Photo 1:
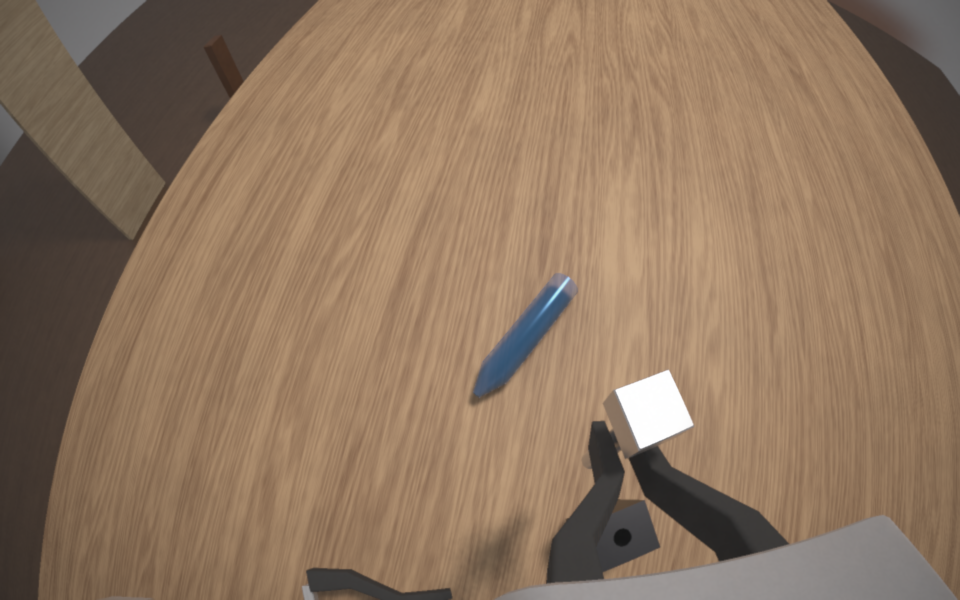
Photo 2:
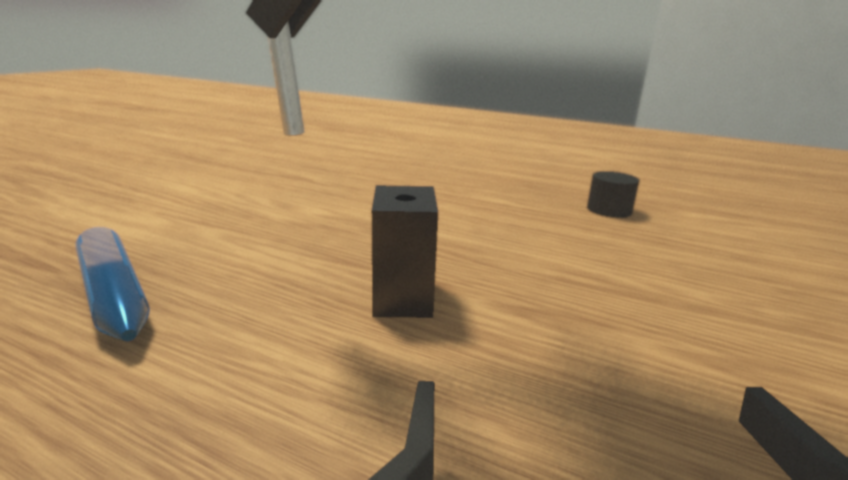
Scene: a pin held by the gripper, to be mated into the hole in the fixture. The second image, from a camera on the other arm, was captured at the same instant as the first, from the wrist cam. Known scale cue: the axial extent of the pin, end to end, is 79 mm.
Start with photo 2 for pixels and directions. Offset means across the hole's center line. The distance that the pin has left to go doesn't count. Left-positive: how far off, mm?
44.0 mm

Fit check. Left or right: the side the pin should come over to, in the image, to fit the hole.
Right

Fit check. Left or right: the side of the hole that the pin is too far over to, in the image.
Left

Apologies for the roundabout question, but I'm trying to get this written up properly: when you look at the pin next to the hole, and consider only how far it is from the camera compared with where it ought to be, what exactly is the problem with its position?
It's too close to the camera

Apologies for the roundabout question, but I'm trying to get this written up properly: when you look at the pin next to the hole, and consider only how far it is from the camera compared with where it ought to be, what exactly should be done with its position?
Move it farther from the camera

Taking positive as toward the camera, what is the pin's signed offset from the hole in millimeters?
+5.1 mm

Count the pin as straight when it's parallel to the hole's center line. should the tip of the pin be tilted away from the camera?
yes

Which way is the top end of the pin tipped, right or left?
It's tipped left.

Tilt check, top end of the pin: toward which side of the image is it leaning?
Left

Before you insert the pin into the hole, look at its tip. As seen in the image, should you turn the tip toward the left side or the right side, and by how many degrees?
The left side, 5 degrees
